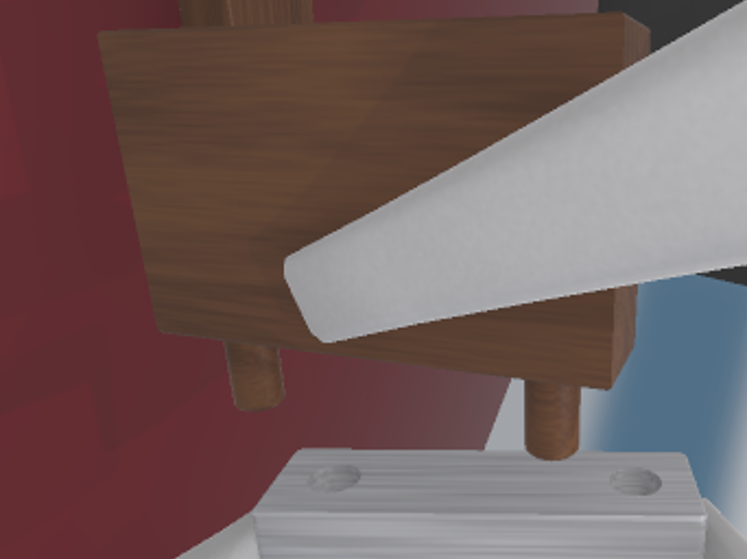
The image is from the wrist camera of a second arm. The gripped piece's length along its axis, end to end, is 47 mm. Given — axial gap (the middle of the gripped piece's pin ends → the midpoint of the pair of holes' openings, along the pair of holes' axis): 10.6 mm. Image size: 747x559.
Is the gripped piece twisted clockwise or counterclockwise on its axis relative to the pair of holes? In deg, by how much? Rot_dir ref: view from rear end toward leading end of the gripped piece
clockwise, 17°
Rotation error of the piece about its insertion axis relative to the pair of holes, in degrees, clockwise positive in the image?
+17
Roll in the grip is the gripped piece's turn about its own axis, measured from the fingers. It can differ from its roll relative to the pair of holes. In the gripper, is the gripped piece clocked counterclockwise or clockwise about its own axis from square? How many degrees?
clockwise, 1°
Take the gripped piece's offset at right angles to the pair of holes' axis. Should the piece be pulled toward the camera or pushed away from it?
pushed
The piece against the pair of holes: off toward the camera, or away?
toward the camera
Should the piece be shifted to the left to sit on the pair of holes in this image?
No
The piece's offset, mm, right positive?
-11.3 mm
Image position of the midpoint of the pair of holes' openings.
(484, 479)
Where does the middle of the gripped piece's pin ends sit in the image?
(396, 424)
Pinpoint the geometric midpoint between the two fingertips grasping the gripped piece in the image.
(348, 281)
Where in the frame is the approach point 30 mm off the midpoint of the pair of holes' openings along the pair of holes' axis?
(476, 273)
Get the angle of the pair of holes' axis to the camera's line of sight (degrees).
58°
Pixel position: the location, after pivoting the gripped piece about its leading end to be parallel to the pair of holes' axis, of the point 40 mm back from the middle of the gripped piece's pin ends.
(367, 99)
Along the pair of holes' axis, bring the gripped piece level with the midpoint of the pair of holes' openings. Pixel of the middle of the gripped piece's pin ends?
(402, 494)
